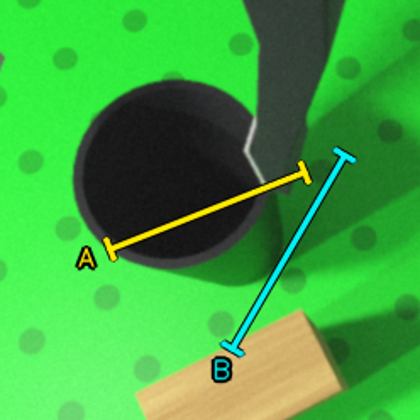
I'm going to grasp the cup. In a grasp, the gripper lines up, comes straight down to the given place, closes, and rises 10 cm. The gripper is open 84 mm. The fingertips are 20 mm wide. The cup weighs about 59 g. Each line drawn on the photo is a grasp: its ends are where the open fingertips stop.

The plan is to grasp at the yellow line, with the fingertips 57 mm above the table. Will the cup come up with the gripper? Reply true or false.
true
